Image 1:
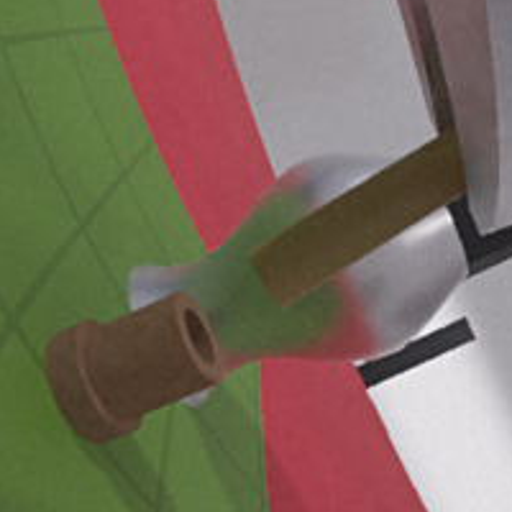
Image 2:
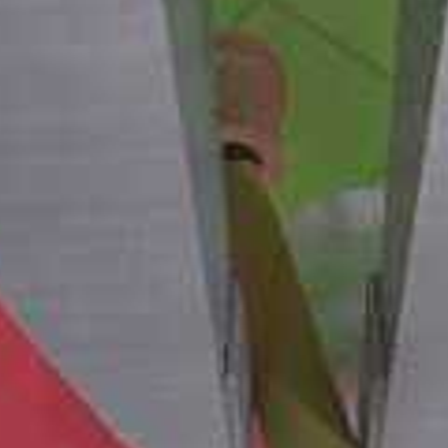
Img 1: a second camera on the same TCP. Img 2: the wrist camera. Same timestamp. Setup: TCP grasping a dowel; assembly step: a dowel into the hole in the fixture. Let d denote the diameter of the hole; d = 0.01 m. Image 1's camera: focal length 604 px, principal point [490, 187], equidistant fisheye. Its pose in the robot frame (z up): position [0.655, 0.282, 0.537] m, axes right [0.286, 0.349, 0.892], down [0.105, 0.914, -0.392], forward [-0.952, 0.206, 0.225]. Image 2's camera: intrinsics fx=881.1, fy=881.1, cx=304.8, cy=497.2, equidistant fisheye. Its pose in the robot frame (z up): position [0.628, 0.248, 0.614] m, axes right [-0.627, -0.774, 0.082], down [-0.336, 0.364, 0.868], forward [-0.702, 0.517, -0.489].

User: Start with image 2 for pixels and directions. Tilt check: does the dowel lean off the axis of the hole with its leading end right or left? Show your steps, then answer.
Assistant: Leading end at [229, 187]
30 mm back along its center line: [281, 351]
If it were straight, that would be at [237, 356]
The difference has a component of 44.1 px right
At about 8.67 px/mm, that's 44.1 / 8.67 = 5.1 mm
Its tail end leans asin(5.1 / 30) = 10° that way, so its leading end points left
Final answer: Left
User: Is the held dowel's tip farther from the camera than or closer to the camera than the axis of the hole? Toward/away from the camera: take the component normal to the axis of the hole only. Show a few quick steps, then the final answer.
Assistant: Image 2: leading end at [229, 187], hole at [231, 166]
Image 1: leading end at [264, 281], hole at [199, 336]
Let g be the gap along the axis, d the offset away from image 2's camera, and s the offset to the right in image 2
s ≈ -0.3 mm
In image 2 it looks 2.9 mm out along the axis: 0.63 g + 0.78 d = 2.9
In image 1 it looks 12.2 mm out along the axis: 0.95 g + 0.28 d + 0.14 s = 12.2
Solving: g = 15.5 mm, d = -8.8 mm
Final answer: Closer
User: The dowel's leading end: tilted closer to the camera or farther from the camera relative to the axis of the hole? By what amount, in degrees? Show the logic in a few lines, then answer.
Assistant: If it were straight, the dowel would be seen about 40° from end-on
It's seen about 41° from end-on
Its tail end leans 41 - 40 = 1° farther from the camera, so its leading end points closer to the camera
Final answer: 1° closer
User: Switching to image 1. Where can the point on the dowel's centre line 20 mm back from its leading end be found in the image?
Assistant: [377, 210]
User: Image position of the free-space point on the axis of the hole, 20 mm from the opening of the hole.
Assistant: [308, 289]
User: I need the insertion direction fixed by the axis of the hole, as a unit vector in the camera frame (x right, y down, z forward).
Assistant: [-0.89, 0.39, -0.22]
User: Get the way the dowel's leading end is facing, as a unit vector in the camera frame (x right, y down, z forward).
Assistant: [-0.80, 0.52, -0.30]
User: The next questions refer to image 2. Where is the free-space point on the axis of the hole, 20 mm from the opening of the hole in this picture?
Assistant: [235, 255]
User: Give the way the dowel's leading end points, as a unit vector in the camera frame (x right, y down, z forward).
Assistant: [-0.25, -0.85, 0.47]
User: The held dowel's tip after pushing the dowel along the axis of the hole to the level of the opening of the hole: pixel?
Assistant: [227, 122]
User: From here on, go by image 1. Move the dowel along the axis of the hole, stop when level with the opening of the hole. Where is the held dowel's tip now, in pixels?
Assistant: [175, 320]
